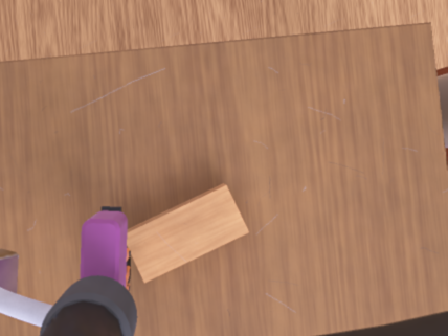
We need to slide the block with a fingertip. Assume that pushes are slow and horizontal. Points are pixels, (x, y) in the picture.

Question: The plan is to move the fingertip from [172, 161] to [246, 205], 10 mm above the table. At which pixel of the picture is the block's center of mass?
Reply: [185, 231]

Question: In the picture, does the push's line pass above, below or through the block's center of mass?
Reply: Above it

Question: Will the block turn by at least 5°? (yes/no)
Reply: yes
